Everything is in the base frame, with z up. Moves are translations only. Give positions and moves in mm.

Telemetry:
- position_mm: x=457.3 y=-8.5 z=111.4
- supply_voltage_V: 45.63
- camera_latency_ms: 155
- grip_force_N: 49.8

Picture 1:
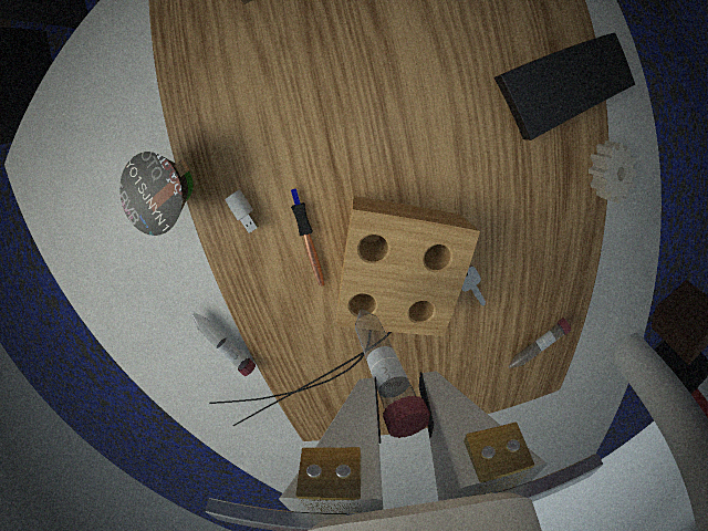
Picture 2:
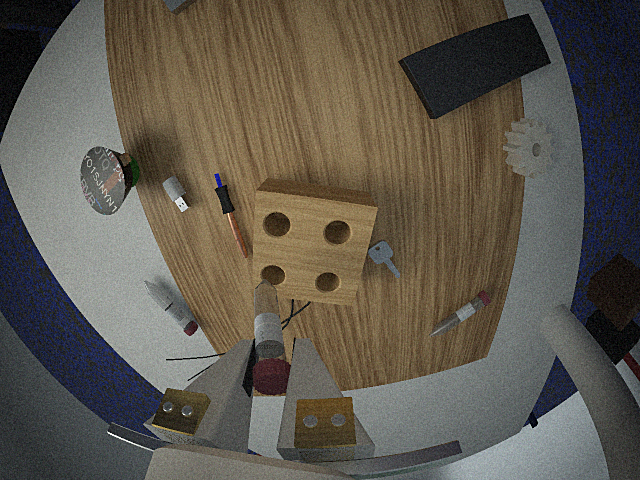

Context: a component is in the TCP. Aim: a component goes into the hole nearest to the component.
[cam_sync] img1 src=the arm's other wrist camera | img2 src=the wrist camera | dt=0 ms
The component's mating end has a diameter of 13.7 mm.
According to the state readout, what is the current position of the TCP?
x=457.3 y=-8.5 z=111.4
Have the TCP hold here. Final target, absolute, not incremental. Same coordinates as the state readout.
x=457.3 y=-8.5 z=111.4
